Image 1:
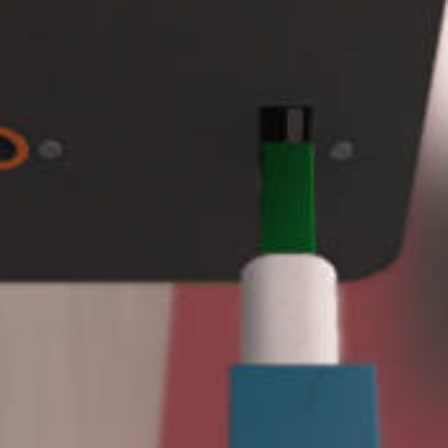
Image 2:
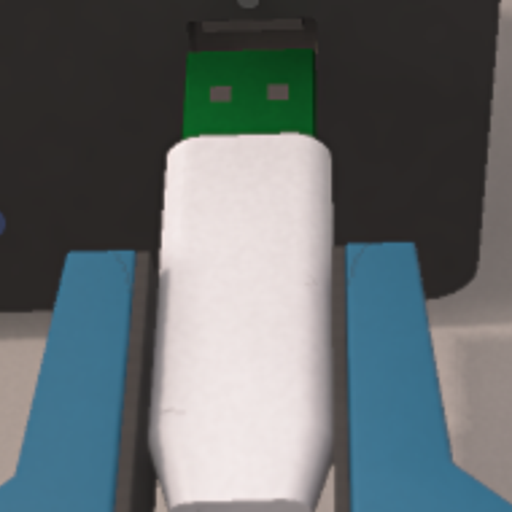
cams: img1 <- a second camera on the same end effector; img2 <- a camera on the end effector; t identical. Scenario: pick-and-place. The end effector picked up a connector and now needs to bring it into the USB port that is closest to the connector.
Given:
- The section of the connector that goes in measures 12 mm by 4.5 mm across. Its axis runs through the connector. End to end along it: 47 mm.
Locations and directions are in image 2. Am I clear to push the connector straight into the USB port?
Yes. It's lined up and straight, so guide it straight in.
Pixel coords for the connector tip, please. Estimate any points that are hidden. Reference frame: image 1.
(285, 181)
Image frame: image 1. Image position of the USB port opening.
(284, 148)
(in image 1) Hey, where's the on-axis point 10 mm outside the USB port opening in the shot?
(286, 240)
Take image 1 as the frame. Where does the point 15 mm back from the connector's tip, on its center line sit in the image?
(287, 326)
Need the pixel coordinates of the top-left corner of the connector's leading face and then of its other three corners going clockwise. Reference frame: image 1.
(260, 140), (312, 140), (307, 219), (259, 218)
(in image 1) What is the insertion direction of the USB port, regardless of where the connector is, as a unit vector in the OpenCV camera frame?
[-0.02, -0.88, 0.47]
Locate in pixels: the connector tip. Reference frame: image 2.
(252, 65)
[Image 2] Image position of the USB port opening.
(253, 38)
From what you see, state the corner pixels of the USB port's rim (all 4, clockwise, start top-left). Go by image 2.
(186, 21), (315, 17), (318, 54), (192, 58)
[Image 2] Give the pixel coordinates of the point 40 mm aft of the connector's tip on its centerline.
(243, 432)
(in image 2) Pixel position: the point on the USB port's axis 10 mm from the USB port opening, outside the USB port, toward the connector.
(250, 115)
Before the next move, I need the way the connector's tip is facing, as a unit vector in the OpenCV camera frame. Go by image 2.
[-0.02, -0.84, 0.55]
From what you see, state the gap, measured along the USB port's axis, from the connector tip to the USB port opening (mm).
3.6 mm
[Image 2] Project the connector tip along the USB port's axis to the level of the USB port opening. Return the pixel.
(253, 38)
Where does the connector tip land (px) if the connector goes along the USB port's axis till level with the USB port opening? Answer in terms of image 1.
(284, 148)
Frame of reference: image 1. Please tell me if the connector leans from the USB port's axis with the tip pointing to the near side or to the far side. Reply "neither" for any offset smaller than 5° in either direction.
neither
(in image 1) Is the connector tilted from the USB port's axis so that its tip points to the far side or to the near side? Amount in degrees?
0°
